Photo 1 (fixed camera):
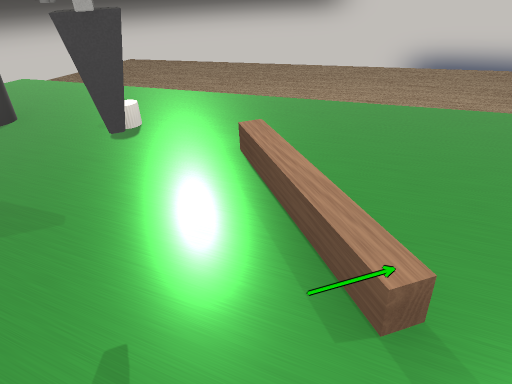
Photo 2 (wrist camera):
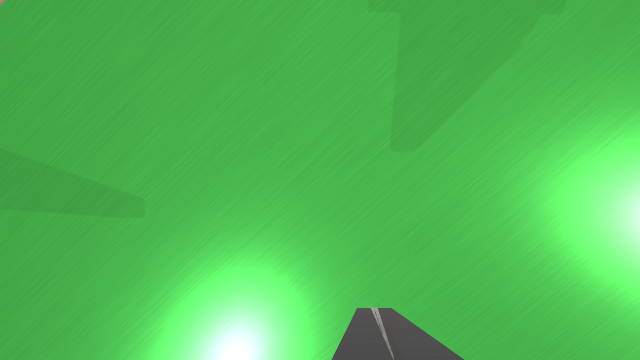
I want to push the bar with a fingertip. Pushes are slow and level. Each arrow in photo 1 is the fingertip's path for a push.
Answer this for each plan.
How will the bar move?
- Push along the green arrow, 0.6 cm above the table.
It slides, and turns counterclockwise by about 15° (seen from above).
